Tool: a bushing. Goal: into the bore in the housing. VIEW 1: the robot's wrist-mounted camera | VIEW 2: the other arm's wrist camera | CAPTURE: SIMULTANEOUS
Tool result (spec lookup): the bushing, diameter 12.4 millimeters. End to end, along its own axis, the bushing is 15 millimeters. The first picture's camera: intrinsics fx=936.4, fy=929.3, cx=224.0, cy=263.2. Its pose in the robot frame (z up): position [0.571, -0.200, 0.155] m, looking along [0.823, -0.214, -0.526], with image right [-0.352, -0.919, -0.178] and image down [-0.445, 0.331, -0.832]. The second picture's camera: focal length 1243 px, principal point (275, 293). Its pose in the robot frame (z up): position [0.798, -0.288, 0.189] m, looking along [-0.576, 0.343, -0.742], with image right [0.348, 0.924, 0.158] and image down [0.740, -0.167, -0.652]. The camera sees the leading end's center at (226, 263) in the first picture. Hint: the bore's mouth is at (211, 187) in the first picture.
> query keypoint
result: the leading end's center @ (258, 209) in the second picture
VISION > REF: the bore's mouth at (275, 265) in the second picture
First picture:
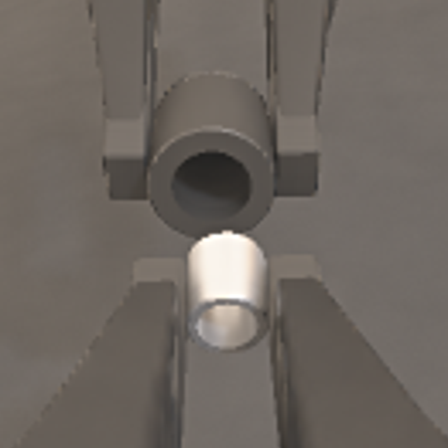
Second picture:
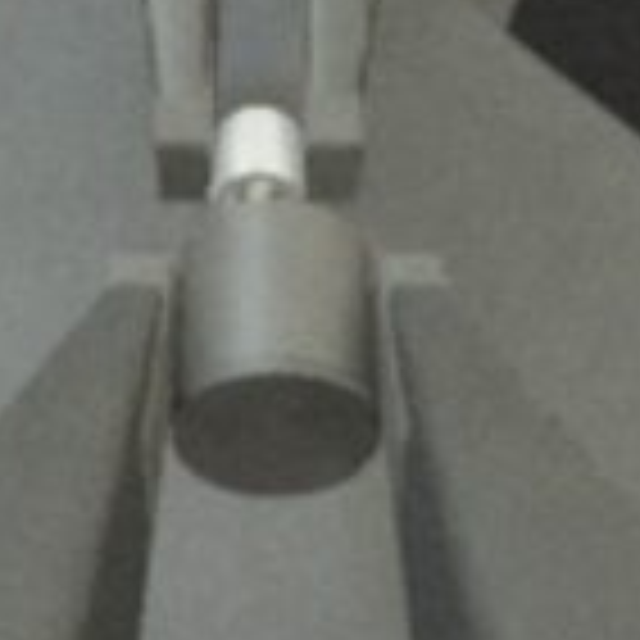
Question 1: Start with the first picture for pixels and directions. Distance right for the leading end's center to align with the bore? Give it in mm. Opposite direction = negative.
-2.3
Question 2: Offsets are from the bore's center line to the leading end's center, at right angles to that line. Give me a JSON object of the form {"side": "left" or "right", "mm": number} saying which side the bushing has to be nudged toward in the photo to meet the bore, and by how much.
{"side": "left", "mm": 2.3}
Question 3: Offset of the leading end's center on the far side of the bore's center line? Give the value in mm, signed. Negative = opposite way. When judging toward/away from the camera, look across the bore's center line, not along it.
+5.4
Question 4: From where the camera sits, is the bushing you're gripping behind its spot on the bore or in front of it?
Behind
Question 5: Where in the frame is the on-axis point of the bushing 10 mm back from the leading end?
(226, 304)
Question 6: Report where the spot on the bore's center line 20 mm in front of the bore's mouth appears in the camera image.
(211, 249)
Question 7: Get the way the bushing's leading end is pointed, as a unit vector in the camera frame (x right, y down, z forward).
[-0.01, -0.64, 0.77]
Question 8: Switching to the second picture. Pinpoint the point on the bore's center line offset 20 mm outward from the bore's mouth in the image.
(275, 155)
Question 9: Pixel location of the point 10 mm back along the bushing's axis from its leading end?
(258, 165)
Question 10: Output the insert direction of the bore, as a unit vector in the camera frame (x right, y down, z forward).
[0.00, 0.73, -0.68]
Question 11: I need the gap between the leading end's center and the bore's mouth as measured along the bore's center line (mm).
15.5
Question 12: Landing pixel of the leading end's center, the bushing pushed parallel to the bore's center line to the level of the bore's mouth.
(257, 296)
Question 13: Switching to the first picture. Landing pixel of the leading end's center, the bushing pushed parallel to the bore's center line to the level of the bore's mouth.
(225, 214)
